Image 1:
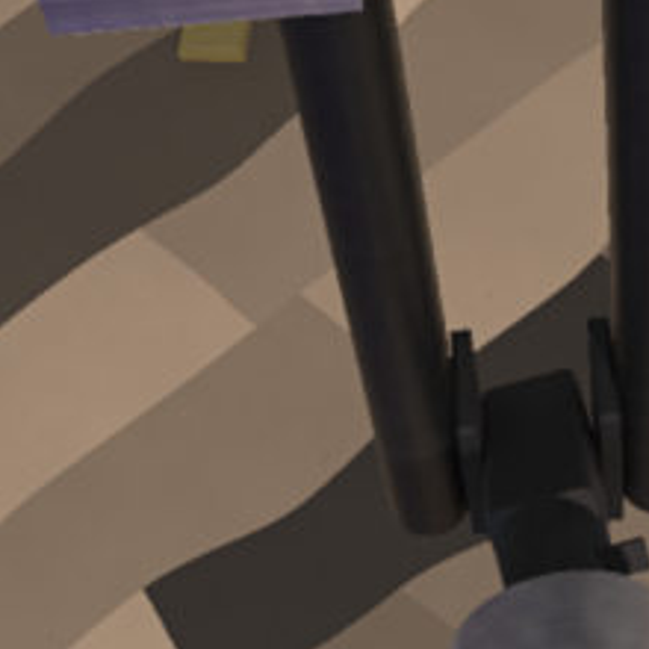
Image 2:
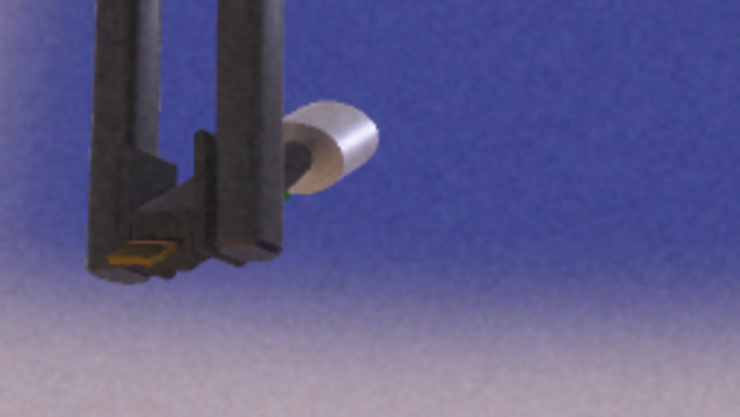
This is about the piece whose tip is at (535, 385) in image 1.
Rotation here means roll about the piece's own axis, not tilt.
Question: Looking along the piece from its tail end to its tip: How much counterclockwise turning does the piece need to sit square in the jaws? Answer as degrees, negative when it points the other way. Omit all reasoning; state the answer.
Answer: -11

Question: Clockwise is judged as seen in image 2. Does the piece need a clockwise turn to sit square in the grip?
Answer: No

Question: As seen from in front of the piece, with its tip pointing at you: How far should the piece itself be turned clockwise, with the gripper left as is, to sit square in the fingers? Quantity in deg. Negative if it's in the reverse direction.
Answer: -11
